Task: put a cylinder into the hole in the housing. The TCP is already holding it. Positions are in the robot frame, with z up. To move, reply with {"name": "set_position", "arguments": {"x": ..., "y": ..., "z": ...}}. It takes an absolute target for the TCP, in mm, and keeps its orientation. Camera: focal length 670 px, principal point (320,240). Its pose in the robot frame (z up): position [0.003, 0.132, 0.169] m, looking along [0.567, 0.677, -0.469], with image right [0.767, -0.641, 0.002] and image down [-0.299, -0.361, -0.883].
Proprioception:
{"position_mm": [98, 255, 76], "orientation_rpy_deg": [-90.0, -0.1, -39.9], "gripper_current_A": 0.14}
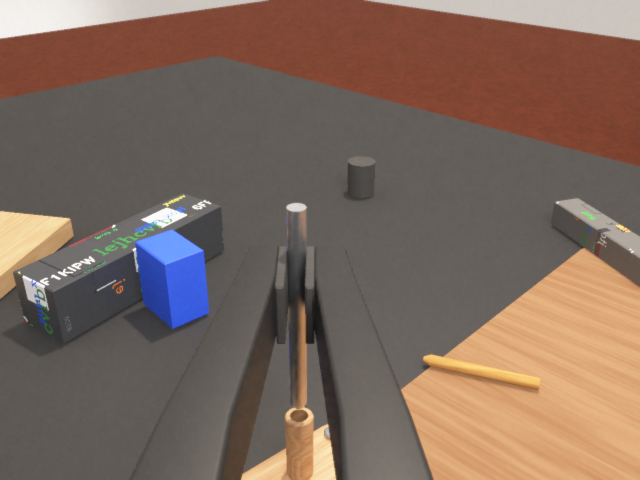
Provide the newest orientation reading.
[-90.0, -0.1, -39.9]
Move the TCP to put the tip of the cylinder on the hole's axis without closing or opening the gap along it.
{"name": "set_position", "arguments": {"x": 99, "y": 256, "z": 76}}
